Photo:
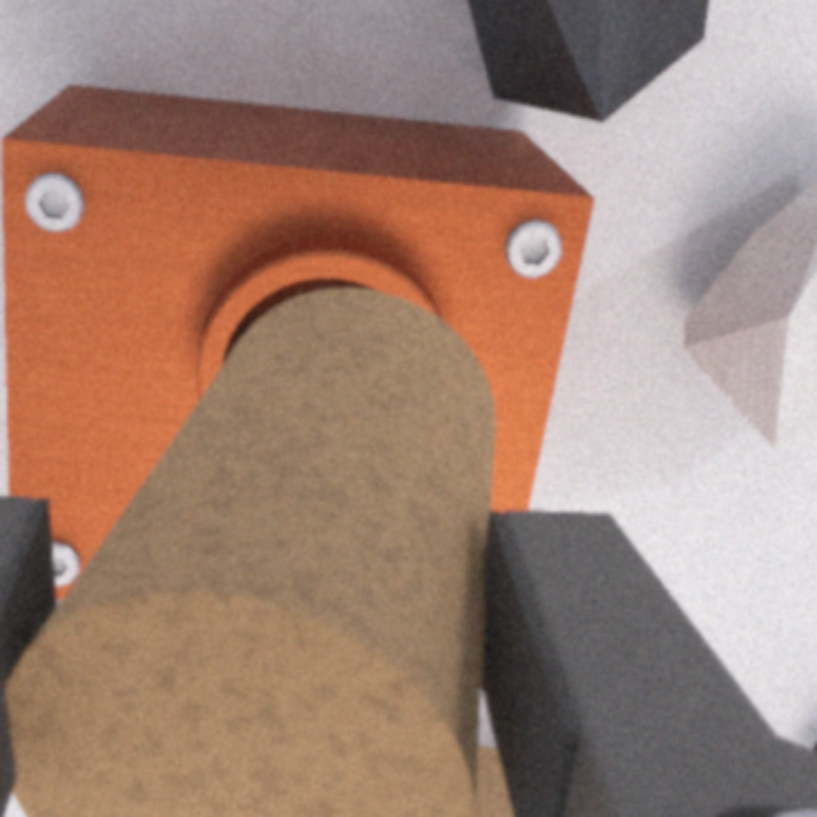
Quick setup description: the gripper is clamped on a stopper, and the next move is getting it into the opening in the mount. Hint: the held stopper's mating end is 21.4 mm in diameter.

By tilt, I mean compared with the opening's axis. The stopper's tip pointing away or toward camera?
toward
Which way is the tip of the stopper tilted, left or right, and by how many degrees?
Right, 12 degrees
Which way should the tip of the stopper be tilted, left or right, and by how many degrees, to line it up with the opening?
Left, 12 degrees
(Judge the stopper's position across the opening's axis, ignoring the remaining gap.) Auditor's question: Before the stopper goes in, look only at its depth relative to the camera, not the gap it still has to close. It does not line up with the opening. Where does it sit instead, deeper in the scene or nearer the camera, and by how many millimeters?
Nearer the camera, 10.1 mm
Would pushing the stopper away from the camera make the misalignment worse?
No
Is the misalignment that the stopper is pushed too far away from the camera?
No
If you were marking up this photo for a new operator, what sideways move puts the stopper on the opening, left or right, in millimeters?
Left, 2.1 mm
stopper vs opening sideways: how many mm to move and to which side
2.1 mm, left
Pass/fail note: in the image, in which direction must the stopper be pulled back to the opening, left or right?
Left
